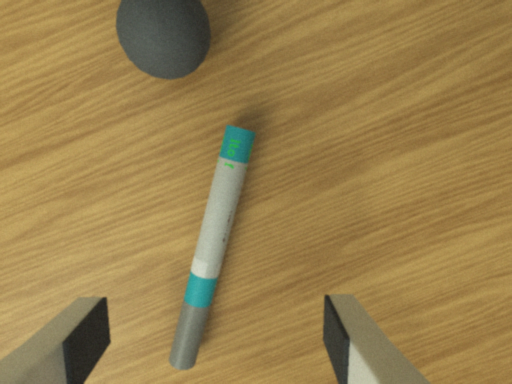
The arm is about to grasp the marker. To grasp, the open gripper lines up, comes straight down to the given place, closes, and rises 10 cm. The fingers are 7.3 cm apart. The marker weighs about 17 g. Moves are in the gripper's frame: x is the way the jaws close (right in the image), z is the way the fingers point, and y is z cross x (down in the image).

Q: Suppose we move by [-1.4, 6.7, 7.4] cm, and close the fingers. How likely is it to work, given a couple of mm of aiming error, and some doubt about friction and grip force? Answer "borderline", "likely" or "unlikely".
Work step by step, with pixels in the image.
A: Open fingertips: [147, 354] and [269, 352]
Their height above the table: 0.7 cm
Way in: clear.
The fingers overlap it by 1.0 cm from their tips.
Width at the pads: 1.7 cm
Once gripped, the pads press on it head-on.
Weight: about 17 g
Center of mass: [209, 252], 6.5 cm horizontally from the middle of where it's gripped
The pads can hold that.
Answer: likely
